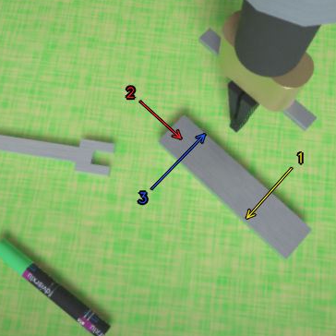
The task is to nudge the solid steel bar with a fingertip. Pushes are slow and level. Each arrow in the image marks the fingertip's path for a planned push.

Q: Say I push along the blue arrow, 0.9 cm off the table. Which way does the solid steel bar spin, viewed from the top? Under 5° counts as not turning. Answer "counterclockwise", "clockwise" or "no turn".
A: clockwise
